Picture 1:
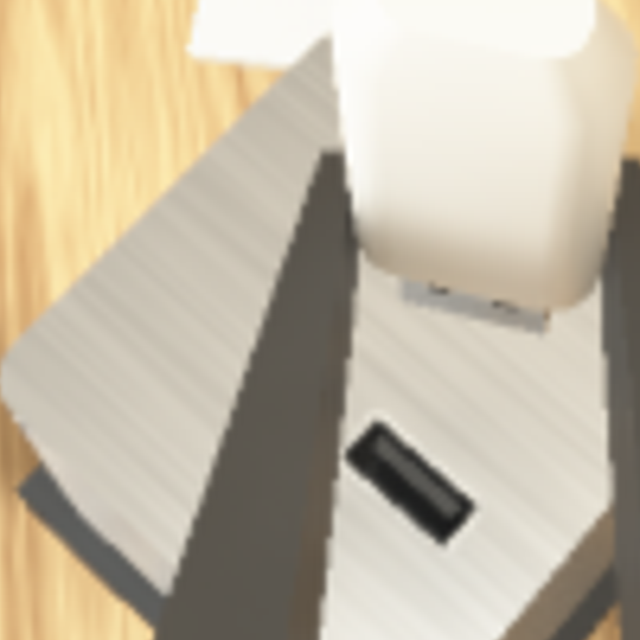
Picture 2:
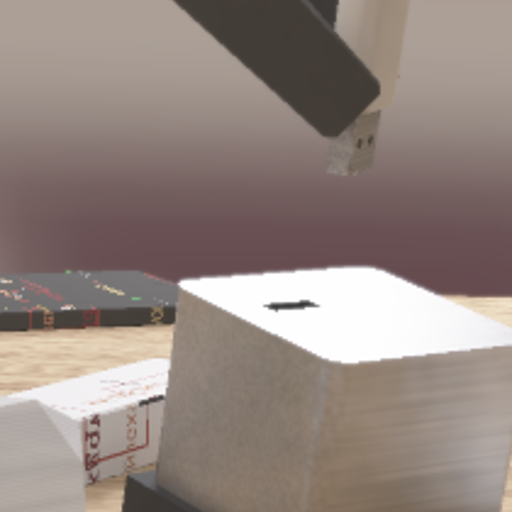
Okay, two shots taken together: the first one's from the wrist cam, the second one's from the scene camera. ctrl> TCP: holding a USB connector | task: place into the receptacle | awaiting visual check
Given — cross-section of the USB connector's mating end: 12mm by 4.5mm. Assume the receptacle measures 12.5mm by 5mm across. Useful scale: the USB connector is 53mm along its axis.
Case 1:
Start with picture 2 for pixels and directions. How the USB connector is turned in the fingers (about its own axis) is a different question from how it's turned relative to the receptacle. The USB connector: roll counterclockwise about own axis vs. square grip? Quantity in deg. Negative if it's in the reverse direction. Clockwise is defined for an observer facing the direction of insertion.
-12.5
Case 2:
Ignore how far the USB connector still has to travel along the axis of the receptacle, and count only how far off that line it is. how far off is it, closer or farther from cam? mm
closer, 7 mm
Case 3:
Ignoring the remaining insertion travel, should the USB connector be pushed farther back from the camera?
Yes.
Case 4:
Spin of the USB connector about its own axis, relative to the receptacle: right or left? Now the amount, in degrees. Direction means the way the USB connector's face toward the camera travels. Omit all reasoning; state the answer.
right, 27.1°
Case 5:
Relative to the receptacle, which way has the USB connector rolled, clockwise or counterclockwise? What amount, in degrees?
counterclockwise, 27.1°
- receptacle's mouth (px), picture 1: (409, 482)
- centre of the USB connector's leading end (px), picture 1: (478, 293)
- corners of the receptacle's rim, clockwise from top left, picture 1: (376, 415), (479, 506), (442, 550), (339, 457)
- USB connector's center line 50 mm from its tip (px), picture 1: (485, 23)
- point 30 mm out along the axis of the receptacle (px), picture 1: (401, 387)
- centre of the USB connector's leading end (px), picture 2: (349, 169)
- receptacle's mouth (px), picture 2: (291, 305)
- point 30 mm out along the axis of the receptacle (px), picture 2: (313, 152)
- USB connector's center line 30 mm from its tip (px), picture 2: (373, 7)
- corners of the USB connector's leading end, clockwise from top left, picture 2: (325, 171), (350, 162), (372, 167), (347, 176)
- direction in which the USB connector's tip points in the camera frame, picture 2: [-0.12, 0.94, 0.32]
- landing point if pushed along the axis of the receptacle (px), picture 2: (326, 321)
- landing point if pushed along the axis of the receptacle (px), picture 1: (476, 396)
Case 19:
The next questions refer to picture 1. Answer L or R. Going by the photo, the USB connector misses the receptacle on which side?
R
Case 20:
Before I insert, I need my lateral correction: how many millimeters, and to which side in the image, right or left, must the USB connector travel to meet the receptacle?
6 mm, left
